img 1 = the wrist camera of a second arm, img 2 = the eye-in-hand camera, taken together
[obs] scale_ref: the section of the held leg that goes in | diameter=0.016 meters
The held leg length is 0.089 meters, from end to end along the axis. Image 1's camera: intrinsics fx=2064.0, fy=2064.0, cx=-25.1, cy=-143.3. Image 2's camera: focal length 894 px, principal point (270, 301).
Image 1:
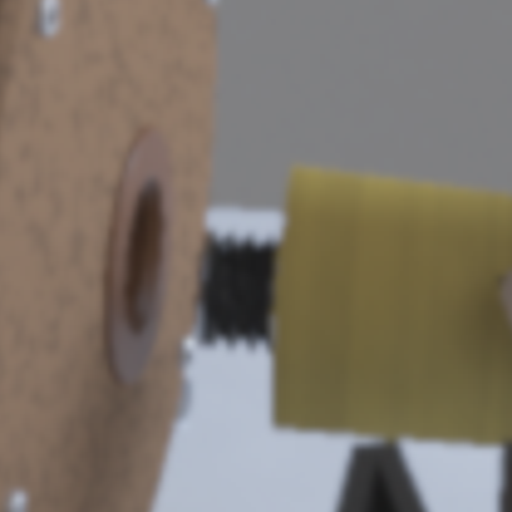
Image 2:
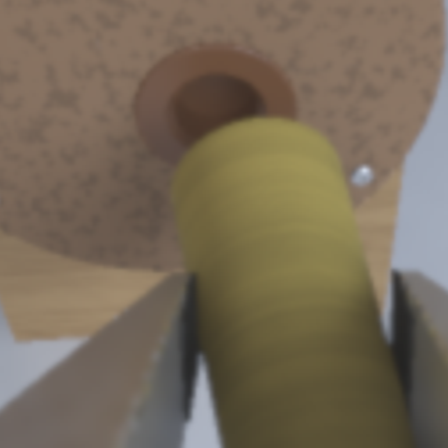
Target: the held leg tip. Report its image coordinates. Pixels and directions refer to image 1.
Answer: (202, 287)
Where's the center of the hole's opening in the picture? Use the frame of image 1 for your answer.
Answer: (144, 255)
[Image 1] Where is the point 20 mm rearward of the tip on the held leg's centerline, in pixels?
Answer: (358, 304)
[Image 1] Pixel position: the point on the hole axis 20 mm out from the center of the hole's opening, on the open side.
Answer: (300, 275)
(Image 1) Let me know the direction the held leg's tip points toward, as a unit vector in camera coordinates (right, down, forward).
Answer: [-0.97, -0.06, 0.22]
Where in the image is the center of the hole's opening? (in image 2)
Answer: (216, 116)
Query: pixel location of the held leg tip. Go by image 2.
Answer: (248, 151)
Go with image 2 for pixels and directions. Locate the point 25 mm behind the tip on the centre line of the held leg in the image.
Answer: (269, 241)
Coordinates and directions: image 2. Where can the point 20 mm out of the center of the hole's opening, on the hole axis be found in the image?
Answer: (220, 184)
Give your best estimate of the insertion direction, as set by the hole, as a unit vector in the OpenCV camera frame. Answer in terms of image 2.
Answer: [-0.07, -0.77, 0.63]
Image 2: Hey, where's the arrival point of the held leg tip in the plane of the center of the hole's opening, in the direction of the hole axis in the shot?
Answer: (246, 130)
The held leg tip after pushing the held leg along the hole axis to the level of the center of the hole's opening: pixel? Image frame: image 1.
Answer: (153, 281)
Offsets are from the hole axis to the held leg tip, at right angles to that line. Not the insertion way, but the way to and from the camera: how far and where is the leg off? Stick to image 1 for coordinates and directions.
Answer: 6.7 mm too far from the camera
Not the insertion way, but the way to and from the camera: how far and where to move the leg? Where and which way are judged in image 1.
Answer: 6.7 mm closer to the camera
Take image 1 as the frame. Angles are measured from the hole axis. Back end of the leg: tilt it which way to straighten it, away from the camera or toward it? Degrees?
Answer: Toward the camera, 5.5°
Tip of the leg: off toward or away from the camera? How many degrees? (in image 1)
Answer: Toward, 5.5°
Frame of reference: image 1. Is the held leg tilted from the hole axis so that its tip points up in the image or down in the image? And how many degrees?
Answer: down, 1.2 degrees
